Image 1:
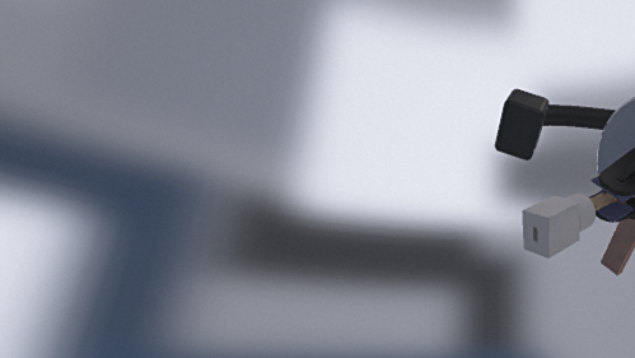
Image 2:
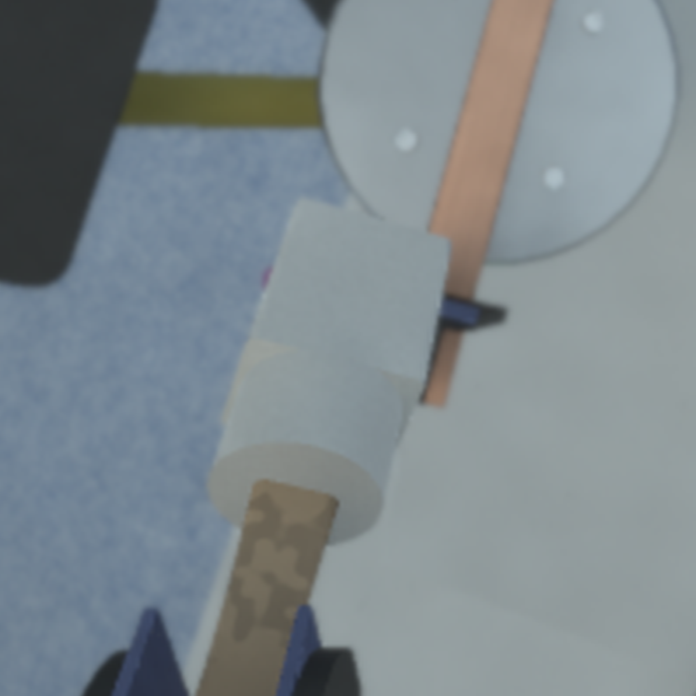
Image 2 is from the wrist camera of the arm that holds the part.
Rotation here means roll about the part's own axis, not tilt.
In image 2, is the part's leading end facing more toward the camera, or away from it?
away
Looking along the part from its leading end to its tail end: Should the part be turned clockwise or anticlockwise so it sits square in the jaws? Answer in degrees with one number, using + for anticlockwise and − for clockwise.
-22
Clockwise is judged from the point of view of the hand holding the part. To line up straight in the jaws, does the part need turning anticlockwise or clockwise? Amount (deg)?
anticlockwise, 22°
